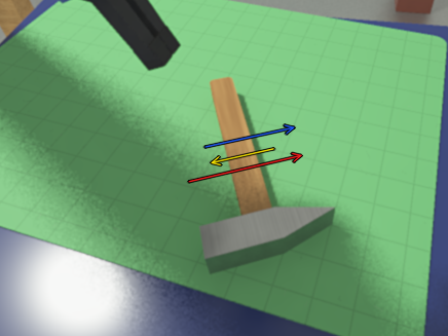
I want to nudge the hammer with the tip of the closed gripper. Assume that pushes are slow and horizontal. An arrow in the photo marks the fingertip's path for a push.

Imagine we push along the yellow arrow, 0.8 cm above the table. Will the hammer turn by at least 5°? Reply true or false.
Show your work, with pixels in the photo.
The push goes from (273, 148) to (211, 162).
In the photo, it goes mostly left.
The center of mass is at (256, 225).
The push's line passes above the center of mass.
Pushing left, above the center of mass, turns it counterclockwise.
Answer: true
